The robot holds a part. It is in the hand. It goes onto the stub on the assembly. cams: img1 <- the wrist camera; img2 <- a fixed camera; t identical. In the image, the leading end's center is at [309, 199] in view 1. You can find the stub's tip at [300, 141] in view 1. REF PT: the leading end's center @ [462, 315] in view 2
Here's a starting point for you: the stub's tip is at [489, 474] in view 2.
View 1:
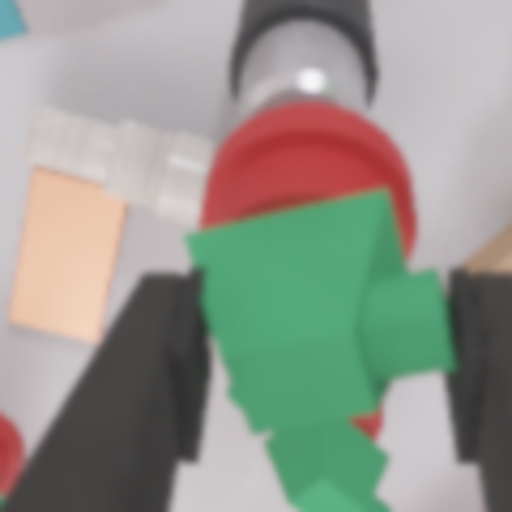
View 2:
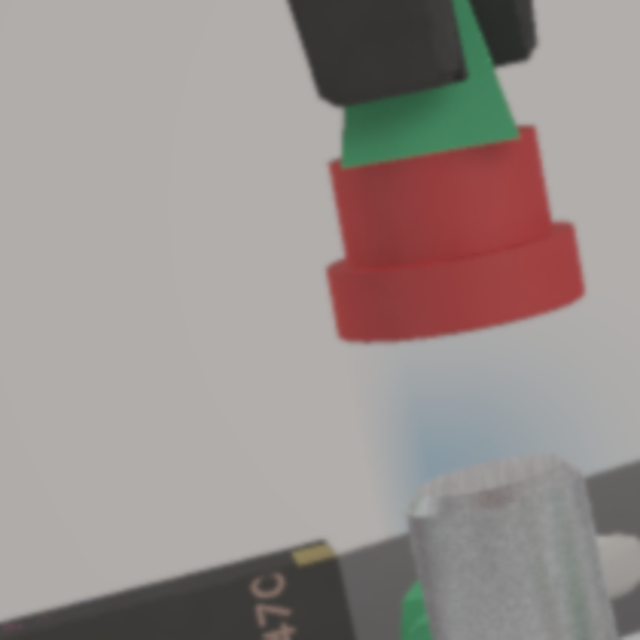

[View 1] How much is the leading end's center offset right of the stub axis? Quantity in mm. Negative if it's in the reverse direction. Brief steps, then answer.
Leading end at [309, 199], stub at [300, 141]
Gap along the axis ≈ 20.5 mm
Pushed straight on, it lands at [311, 144]
Its miss has a component of 11.4 px right
Scale that way ≈ 5.94 px/mm
Offset = 11.4 / 5.94 = 1.9 mm
Answer: 1.9
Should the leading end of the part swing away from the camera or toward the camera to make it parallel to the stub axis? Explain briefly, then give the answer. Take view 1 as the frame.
If it were straight, the part would be seen about 27° from end-on
It's seen about 29° from end-on
Its back end leans 29 - 27 = 2° away from the camera, so its leading end points toward the camera
Answer: Away
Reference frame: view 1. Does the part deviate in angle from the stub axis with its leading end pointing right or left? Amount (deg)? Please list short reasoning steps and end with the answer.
Leading end at [309, 199]
30 mm back along its center line: [303, 313]
If it were straight, that would be at [306, 305]
The difference has a component of 2.4 px left
At about 7.73 px/mm, that's 2.4 / 7.73 = 0.3 mm
Its back end leans asin(0.3 / 30) = 1° that way, so its leading end points right
Answer: 1° right
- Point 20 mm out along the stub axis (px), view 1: [297, 195]
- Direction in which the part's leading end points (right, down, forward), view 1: [0.03, -0.60, 0.80]
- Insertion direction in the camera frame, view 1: [0.02, -0.57, 0.82]
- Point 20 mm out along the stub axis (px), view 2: [456, 321]
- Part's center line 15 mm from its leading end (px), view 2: [441, 198]
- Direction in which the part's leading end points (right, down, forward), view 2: [0.17, 0.98, 0.11]
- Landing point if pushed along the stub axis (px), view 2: [496, 471]
